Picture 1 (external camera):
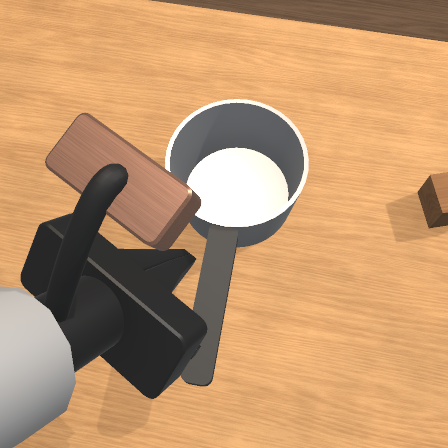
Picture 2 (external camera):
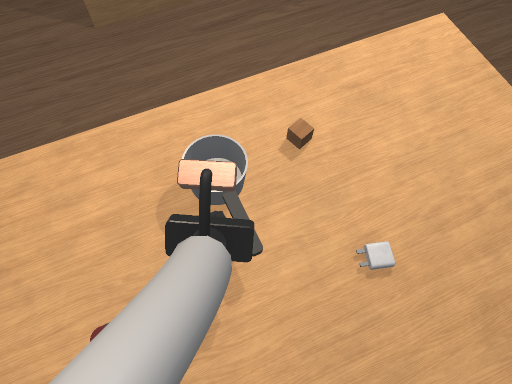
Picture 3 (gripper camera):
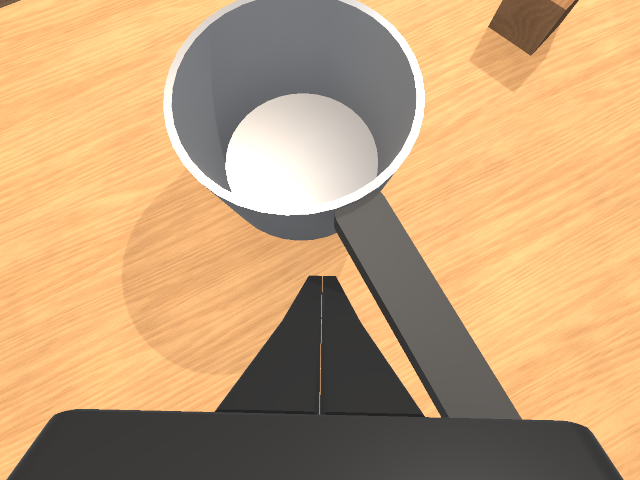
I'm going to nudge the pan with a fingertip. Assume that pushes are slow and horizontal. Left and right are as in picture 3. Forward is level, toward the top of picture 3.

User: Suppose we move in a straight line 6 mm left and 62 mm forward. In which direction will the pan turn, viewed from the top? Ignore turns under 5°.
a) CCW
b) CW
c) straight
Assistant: c

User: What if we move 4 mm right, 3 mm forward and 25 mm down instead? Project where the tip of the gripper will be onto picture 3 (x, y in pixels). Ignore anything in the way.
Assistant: (329, 281)

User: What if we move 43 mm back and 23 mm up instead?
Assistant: (322, 388)

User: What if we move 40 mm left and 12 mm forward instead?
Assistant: (238, 254)

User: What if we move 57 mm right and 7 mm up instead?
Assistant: (451, 278)

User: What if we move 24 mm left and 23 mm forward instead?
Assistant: (271, 232)

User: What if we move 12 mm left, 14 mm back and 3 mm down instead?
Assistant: (295, 310)
